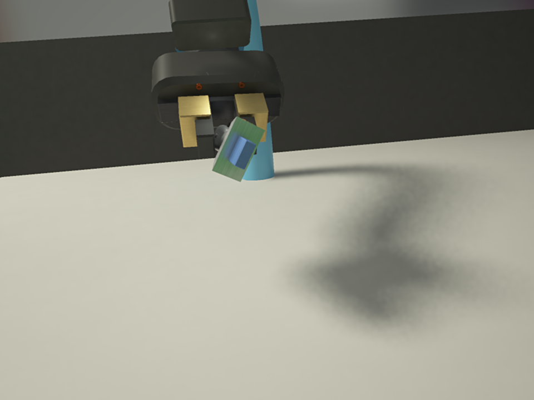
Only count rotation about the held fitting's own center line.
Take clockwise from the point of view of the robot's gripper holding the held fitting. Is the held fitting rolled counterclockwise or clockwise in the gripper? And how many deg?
29° counterclockwise
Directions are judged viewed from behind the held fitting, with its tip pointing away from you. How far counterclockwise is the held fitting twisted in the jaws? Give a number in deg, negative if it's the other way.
29
